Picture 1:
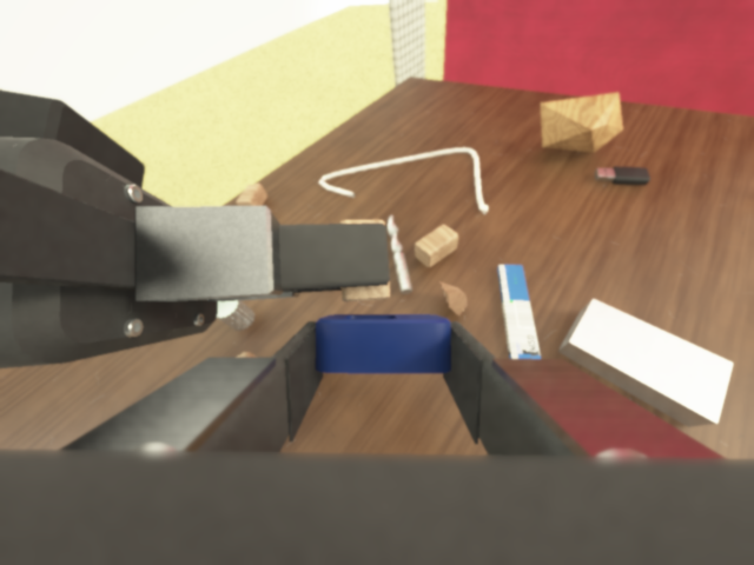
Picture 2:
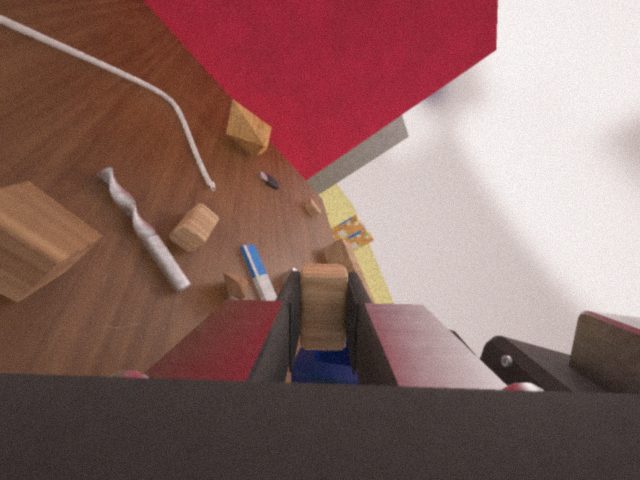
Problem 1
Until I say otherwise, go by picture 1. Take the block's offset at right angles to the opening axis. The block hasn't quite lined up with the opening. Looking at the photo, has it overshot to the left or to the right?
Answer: It has overshot to the left.
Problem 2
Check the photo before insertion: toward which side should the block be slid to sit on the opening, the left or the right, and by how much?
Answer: The right, 2.0 mm
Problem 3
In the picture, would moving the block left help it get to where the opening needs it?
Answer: No
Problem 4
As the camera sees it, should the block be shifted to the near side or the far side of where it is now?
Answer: the near side
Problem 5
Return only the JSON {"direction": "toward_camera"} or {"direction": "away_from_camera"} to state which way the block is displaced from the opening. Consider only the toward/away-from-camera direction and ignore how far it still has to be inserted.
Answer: {"direction": "away_from_camera"}
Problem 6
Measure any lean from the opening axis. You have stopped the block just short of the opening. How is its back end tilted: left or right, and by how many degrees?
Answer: Left, 4°
